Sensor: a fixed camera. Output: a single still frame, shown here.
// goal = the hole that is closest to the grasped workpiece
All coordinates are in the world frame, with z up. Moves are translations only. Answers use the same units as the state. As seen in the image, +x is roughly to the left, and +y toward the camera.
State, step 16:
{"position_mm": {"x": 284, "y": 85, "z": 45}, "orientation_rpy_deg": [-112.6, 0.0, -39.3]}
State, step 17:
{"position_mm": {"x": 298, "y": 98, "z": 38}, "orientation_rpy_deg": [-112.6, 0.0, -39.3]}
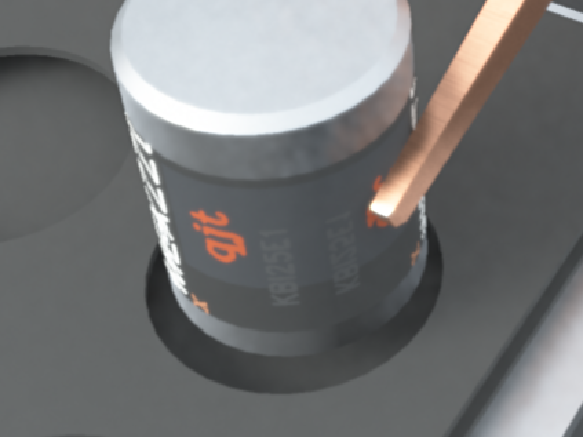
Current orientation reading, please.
[-112.6, 0.0, -39.3]

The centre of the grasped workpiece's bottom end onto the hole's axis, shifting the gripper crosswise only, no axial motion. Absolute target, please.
{"x": 299, "y": 99, "z": 38}
